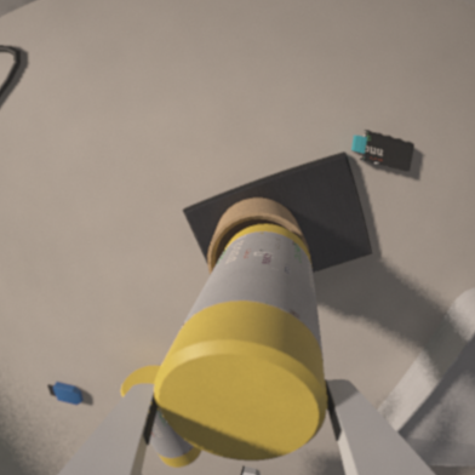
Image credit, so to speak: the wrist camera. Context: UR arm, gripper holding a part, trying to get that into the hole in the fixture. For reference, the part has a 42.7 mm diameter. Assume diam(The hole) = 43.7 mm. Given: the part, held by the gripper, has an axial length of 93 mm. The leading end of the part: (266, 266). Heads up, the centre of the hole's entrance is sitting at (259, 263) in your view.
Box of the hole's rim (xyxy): [214, 220, 303, 302]
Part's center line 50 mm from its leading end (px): (256, 321)
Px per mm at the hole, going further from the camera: 1.9
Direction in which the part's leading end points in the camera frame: [0.17, -0.49, 0.85]
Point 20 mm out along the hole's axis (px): (259, 280)
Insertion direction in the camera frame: [0.06, -0.50, 0.87]
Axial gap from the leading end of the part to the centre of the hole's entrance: 2 mm
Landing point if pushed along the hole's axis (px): (266, 264)
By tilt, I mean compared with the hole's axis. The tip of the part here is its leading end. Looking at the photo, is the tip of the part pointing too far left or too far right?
It's pointing too far right.
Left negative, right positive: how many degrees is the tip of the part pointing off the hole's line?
6°
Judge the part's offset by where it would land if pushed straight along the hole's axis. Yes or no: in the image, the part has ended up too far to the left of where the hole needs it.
No
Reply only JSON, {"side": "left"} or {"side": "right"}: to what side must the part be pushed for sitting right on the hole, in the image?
{"side": "left"}
